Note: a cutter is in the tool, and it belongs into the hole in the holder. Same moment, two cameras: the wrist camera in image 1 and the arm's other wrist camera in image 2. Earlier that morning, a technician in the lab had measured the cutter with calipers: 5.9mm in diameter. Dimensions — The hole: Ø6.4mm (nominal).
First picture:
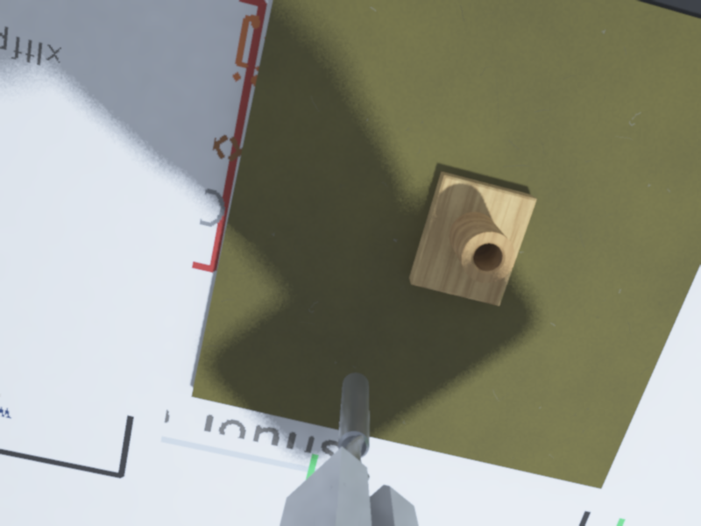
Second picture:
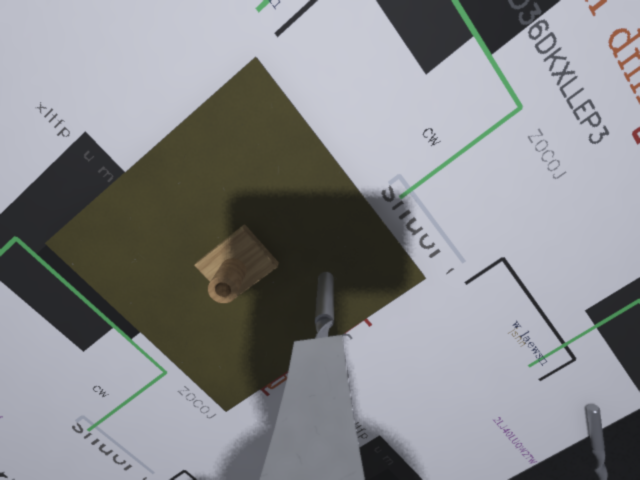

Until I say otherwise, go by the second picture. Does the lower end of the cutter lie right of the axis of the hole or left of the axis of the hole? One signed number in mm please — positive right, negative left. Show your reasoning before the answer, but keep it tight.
Leading end at (325, 278), hole at (222, 290)
Gap along the axis ≈ 1.5 mm
Pushed straight in, it lands at (325, 276)
Its miss has a component of 96.1 px right
Scale that way ≈ 2.57 px/mm
Offset = 96.1 / 2.57 = 37.4 mm
=> 37.4
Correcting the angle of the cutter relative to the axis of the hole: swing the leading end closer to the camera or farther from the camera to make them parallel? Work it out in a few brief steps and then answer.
If it were straight, the cutter would be seen about 26° from end-on
It's seen about 30° from end-on
Its rear end leans 30 - 26 = 4° farther from the camera, so its leading end points closer to the camera
=> farther
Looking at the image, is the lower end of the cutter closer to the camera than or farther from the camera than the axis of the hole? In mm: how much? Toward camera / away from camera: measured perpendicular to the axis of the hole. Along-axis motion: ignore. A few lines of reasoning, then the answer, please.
The second picture: leading end at (325, 278), hole at (222, 290)
The first picture: leading end at (355, 383), hole at (488, 257)
Let g be the gap along the axis, d the offset away from the second picture's camera, and s the offset to the right in the second picture
s ≈ 37.3 mm
In the second picture it looks -20.7 mm out along the axis: 0.51 g + 0.83 d - 0.2 s = -20.7
In the first picture it looks 7.5 mm out along the axis: 0.36 g - 0.91 d - 0.22 s = 7.5
Solving: g = 1.3 mm, d = -16.7 mm
=> 16.7 mm closer
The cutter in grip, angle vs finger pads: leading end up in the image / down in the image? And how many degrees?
4° up
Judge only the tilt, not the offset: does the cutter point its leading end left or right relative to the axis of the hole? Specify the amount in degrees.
0°
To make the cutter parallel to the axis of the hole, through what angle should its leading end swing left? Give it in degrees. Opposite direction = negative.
0
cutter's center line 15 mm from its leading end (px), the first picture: (354, 414)
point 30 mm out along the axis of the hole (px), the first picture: (523, 309)
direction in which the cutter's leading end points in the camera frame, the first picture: [0.02, -0.24, 0.97]
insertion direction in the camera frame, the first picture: [0.00, -0.30, 0.95]
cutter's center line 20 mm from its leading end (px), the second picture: (324, 307)
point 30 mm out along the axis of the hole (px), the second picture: (198, 334)
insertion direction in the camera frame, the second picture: [0.00, -0.30, 0.95]
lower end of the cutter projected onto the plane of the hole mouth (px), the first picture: (355, 380)
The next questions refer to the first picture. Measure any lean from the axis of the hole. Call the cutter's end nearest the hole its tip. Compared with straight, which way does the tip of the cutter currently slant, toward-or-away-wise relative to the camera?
Away from the camera
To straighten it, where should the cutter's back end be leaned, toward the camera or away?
It should be leaned away from the camera.
